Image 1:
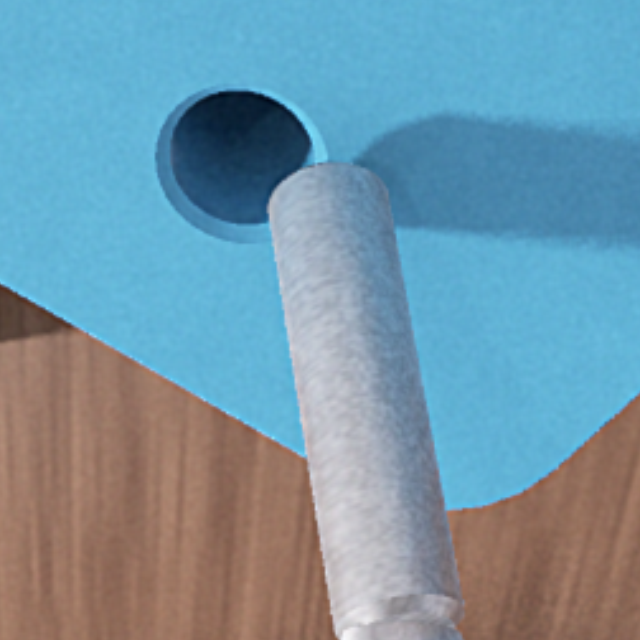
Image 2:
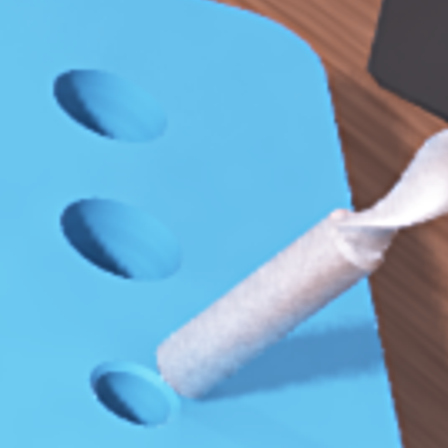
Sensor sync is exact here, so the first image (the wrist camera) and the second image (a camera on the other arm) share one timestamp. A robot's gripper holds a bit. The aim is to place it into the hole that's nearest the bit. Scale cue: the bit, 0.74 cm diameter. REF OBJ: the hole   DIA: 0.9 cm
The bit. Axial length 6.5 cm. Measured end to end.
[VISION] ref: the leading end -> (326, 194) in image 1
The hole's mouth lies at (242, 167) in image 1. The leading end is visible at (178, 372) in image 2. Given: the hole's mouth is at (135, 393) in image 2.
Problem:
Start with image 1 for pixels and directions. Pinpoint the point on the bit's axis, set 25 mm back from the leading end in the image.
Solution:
(390, 566)
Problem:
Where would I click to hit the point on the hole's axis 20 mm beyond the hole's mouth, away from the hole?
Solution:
(232, 373)
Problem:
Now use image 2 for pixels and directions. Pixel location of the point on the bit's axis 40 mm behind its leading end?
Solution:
(435, 180)
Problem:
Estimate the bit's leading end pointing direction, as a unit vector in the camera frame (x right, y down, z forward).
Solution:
[-0.60, 0.49, 0.64]
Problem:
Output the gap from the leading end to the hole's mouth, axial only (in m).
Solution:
0.002 m
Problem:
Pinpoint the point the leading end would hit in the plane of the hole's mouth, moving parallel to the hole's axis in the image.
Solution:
(171, 386)
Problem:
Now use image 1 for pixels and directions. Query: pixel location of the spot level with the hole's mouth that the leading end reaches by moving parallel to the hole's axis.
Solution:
(326, 175)
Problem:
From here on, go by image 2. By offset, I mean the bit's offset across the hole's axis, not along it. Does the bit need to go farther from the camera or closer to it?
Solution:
Closer to the camera, by 4 mm.
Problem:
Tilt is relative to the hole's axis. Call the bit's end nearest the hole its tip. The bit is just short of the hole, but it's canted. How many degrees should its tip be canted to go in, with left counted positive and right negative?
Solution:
-21.3°
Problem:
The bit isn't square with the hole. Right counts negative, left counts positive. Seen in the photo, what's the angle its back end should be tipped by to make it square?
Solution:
21.3°
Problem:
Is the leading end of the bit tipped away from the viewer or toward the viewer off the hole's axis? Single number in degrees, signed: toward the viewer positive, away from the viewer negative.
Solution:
-5.0
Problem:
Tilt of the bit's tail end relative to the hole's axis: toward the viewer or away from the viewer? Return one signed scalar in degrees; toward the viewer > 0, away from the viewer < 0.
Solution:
5.0
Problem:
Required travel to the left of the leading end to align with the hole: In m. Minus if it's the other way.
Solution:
0.003
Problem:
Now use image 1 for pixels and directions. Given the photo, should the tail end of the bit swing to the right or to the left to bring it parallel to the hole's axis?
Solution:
left
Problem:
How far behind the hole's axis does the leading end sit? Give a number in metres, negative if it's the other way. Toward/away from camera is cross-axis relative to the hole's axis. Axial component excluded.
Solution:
0.000
